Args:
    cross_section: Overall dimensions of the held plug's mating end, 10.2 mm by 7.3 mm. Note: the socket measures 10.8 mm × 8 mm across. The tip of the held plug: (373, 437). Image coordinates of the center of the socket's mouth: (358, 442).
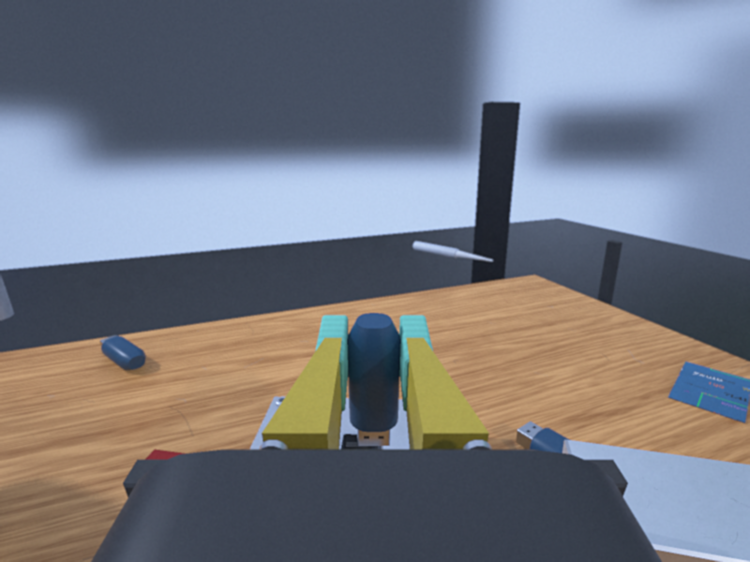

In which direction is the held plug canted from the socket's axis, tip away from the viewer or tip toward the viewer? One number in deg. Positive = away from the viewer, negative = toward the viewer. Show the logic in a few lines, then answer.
If it were straight, the held plug would be seen about 51° from end-on
It's seen about 44° from end-on
Its back end leans 51 - 44 = 7° toward the viewer, so its tip points away from the viewer
Answer: 7
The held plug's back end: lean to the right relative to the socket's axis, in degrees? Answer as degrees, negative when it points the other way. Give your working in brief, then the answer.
Tip at (373, 437)
30 mm back along its center line: (373, 360)
If it were straight, that would be at (372, 353)
The difference has a component of 0.9 px to the right
At about 3.41 px/mm, that's 0.9 / 3.41 = 0.3 mm
Its back end leans asin(0.3 / 30) = 1° that way, so its tip points to the left
Answer: 1
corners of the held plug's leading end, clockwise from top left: (358, 428), (389, 428), (390, 446), (357, 446)
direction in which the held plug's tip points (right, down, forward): [0.00, 0.90, 0.43]
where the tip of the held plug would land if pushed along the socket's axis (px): (373, 441)
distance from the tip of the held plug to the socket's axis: 4.8 mm
